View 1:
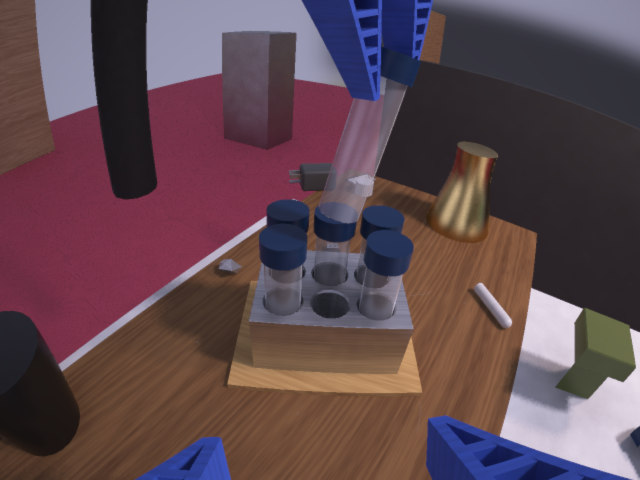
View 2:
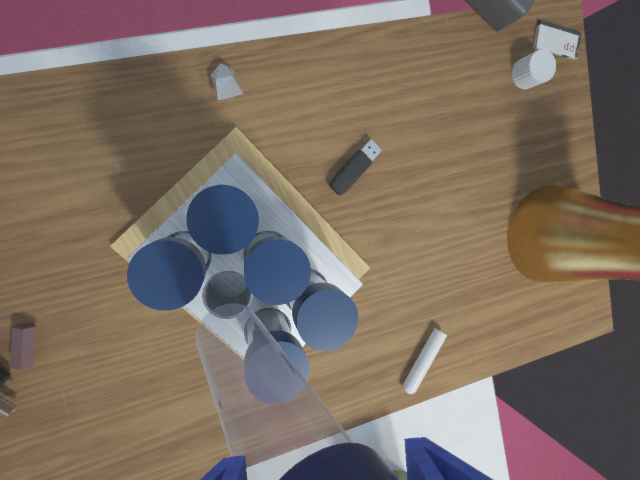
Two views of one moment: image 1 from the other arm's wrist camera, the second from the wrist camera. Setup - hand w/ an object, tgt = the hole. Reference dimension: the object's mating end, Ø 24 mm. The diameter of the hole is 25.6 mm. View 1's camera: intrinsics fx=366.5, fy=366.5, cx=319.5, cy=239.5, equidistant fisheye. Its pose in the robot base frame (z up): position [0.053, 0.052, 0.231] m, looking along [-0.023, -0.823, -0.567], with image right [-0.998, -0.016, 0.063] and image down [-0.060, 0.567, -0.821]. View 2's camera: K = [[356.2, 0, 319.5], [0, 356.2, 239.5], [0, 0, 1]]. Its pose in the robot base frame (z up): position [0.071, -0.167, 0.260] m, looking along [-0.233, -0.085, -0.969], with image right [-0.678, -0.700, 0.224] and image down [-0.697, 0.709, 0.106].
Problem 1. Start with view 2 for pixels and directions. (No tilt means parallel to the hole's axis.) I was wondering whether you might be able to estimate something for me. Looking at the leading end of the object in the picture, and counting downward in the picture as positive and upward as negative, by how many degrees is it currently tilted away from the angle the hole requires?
-5.2°

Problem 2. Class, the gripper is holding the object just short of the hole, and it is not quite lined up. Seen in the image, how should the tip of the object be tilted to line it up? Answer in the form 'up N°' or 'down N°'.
down 5.2°

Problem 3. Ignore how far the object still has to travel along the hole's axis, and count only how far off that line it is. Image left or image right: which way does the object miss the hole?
Image right

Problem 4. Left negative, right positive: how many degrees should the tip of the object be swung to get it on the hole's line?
13.4°

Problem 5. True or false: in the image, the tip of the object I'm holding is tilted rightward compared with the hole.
False

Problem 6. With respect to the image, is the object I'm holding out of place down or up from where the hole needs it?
up

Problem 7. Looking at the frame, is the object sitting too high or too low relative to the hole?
Too high
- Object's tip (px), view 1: [338, 213]
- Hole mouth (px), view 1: [330, 303]
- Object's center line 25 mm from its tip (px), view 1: [352, 174]
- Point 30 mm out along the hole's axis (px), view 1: [334, 269]
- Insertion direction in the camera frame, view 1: [-0.06, 0.82, 0.57]
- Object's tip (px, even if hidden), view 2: [228, 332]
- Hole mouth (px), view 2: [227, 295]
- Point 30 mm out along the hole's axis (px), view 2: [226, 310]
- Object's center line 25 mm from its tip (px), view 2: [245, 365]
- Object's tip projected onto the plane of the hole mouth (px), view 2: [231, 289]
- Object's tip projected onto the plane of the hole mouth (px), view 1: [328, 300]

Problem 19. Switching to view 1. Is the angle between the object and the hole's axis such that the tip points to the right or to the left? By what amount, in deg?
12.5 deg left

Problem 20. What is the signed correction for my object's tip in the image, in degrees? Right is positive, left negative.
12.5°
